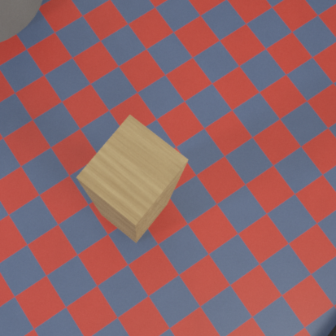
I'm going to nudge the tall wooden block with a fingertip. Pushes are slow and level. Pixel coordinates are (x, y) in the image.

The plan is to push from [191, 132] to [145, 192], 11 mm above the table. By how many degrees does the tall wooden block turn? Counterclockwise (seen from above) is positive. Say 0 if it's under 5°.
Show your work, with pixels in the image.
In the image, it goes mostly down.
The center of mass is at [133, 194]. Projected to the push's height, it's at [134, 206].
The push's line passes through the center of mass.
Pushing down, through the center of mass, slides it with almost no turn.
Answer: 0
